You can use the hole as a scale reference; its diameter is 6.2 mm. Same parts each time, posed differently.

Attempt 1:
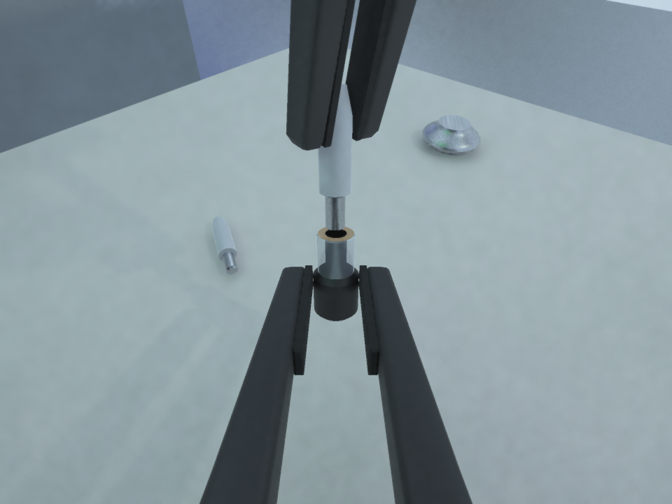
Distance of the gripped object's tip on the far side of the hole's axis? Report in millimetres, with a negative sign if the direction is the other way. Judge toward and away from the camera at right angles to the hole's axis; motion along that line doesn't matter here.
-0.1
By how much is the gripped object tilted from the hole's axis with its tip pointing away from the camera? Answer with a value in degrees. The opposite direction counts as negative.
0

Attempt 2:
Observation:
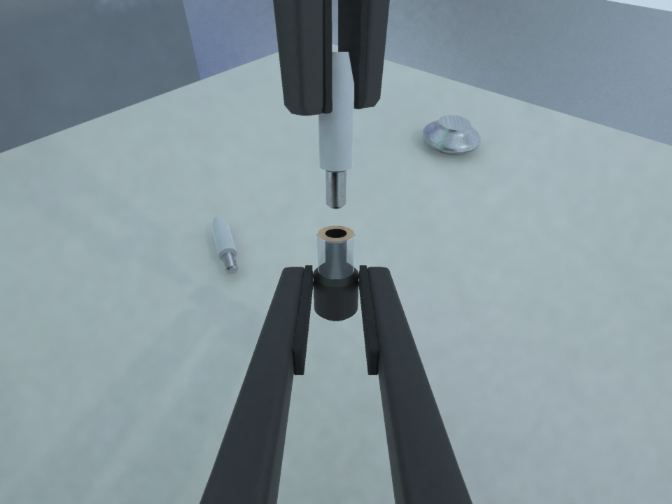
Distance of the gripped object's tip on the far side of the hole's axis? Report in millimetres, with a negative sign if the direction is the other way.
0.0
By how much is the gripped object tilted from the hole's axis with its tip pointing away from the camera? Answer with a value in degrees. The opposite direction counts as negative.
0

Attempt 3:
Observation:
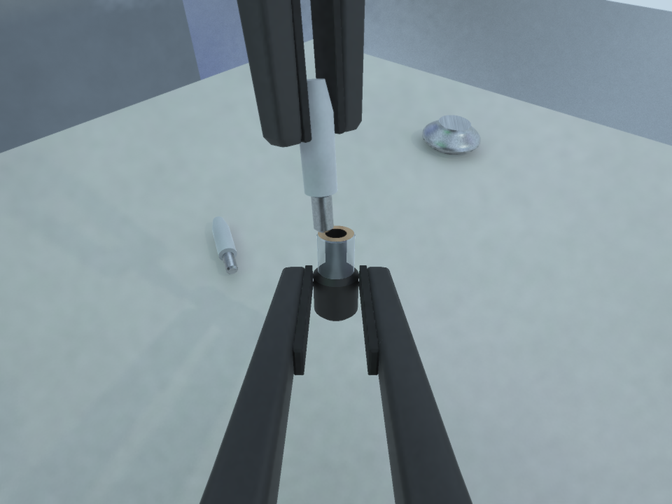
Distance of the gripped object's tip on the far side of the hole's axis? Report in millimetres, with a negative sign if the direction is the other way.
-3.3
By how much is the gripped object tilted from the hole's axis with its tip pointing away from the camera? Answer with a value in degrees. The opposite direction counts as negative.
0
